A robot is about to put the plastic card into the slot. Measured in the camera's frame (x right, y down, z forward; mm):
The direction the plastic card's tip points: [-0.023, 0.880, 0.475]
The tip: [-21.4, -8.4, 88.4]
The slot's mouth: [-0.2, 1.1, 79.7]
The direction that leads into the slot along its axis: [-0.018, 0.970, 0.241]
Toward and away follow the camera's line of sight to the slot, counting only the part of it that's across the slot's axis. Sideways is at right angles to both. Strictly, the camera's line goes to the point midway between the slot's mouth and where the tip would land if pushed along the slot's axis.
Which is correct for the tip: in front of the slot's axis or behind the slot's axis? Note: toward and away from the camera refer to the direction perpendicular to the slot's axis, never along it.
Behind
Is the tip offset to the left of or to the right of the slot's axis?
Left
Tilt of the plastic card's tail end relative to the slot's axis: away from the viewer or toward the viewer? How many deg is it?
Toward, 14°
